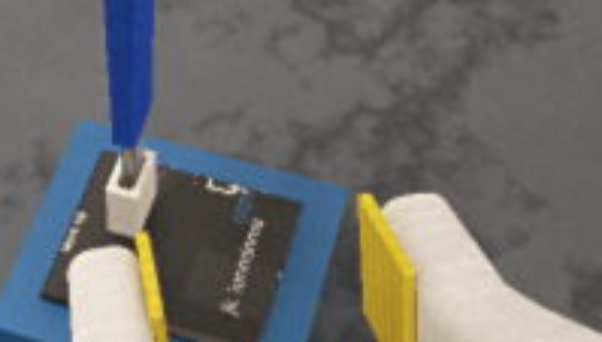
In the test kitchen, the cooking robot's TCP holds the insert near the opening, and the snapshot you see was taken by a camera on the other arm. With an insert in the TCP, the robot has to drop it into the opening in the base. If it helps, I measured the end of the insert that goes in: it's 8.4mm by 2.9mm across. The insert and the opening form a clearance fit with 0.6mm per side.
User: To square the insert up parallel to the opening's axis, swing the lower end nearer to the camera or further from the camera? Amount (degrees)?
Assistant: 0°
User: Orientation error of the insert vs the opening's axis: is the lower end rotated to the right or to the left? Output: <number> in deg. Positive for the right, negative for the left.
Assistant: 0
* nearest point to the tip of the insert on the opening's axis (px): (131, 170)
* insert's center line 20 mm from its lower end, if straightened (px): (132, 103)
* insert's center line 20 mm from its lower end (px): (132, 103)
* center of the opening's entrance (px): (131, 171)
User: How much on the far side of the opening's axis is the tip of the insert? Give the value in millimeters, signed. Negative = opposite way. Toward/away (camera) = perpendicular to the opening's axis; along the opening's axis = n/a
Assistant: 1.3
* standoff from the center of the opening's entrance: 0.1 mm
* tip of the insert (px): (133, 165)
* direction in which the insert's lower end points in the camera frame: [0.02, 0.52, 0.85]
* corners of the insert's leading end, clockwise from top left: (132, 149), (144, 151), (134, 182), (121, 179)
